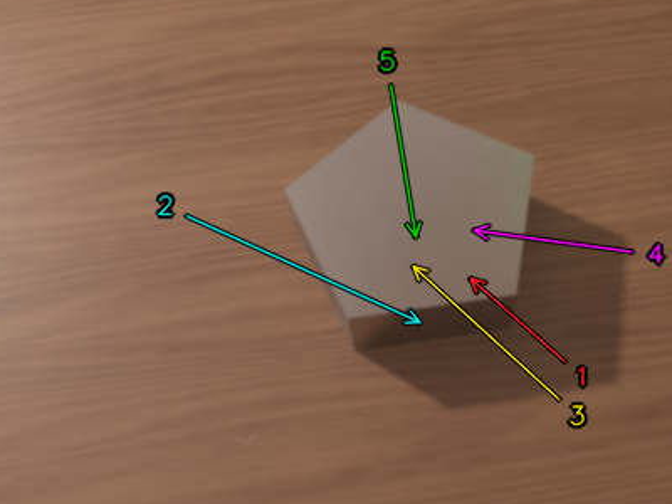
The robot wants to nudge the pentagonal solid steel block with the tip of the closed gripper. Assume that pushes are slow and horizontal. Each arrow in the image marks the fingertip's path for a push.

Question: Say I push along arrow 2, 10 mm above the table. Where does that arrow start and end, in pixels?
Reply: From (186, 215) to (419, 322)

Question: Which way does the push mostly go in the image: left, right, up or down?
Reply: right

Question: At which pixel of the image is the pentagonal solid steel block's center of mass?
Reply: (416, 227)

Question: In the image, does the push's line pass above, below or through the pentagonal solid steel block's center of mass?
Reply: Below it

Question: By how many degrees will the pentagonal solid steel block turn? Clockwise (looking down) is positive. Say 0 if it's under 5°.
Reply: -42
